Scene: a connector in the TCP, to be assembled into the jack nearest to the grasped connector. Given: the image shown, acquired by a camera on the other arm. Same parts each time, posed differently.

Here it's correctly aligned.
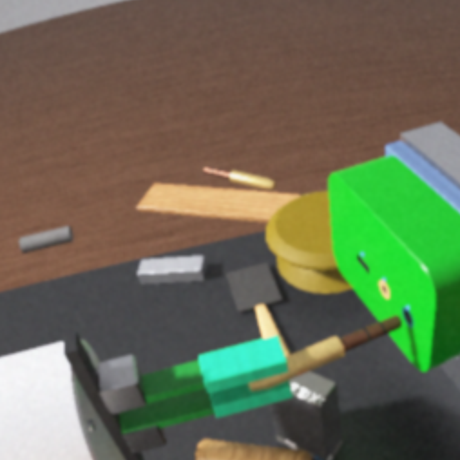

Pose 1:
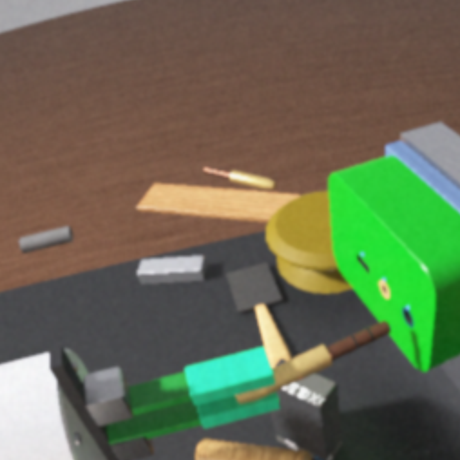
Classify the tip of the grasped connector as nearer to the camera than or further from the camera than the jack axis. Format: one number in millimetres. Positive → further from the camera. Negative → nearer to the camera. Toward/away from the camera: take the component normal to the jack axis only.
-3.1

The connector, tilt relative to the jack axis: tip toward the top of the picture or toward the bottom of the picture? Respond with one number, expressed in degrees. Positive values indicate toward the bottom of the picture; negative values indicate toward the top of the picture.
-2.1
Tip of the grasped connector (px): (388, 326)
